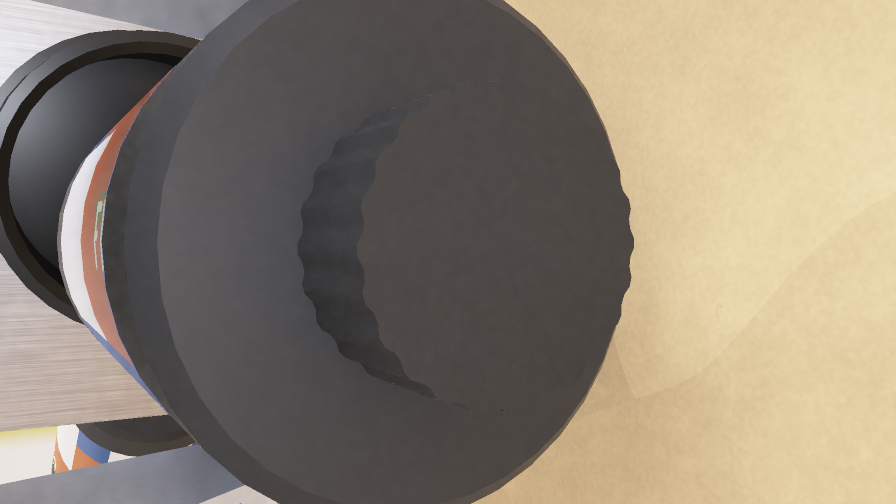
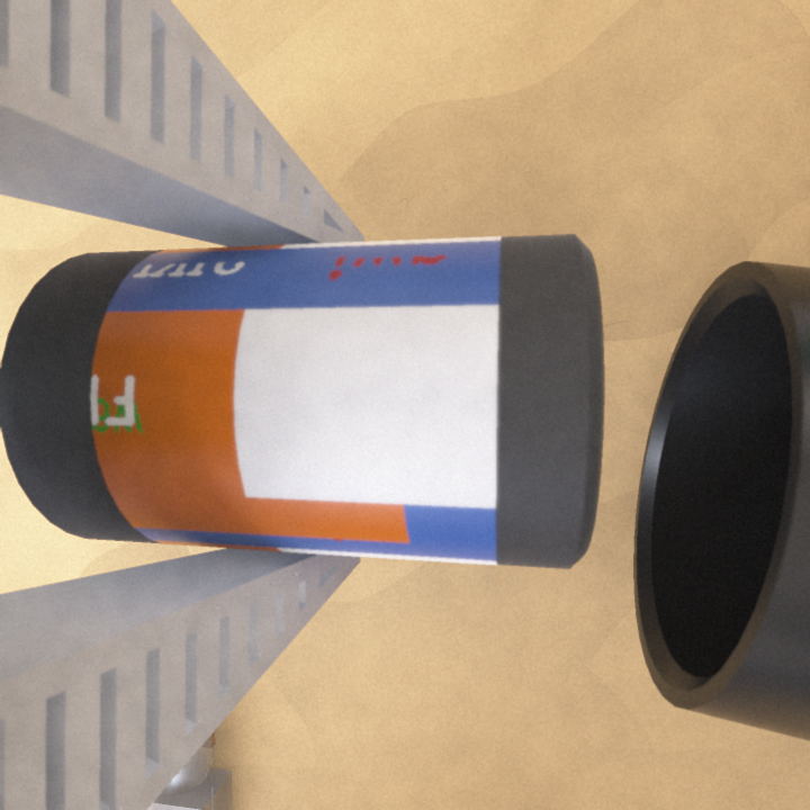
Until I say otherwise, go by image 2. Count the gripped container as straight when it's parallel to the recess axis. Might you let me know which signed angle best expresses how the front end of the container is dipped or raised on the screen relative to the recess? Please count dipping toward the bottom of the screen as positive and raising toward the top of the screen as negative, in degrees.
-9°

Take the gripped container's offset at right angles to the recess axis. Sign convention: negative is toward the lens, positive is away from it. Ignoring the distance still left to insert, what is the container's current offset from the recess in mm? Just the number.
5.9

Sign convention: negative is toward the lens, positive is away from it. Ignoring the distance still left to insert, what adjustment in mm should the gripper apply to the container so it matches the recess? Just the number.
-5.9

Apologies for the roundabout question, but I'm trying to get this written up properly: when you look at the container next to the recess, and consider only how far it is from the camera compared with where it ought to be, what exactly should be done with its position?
Move it closer to the camera

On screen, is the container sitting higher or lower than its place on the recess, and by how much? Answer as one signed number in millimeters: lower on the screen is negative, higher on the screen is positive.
+8.2 mm

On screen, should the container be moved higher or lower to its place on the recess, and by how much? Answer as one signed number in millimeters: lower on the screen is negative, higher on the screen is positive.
-8.2 mm
